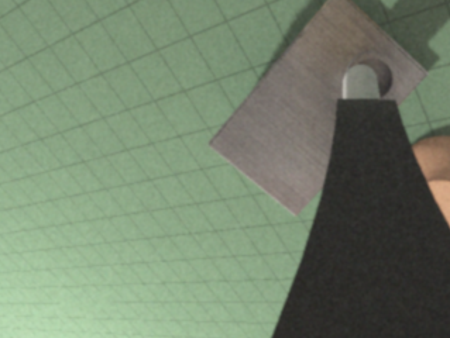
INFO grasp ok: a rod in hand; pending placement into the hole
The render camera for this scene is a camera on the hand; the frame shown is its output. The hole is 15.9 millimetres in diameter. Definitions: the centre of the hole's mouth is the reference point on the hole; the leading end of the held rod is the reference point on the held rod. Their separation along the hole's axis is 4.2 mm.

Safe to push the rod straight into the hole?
Not yet. Tilt the rod's back end 15 degrees up in the image, pivoting on its tip. Shift the rod 5 mm right. Then guide it straight in.
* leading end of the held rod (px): [360, 80]
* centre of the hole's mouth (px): [372, 79]
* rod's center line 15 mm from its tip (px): [361, 96]
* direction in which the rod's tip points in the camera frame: [0.00, -0.49, 0.87]
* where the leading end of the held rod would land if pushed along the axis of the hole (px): [360, 79]
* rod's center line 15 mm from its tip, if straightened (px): [361, 85]
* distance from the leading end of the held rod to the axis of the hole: 5 mm
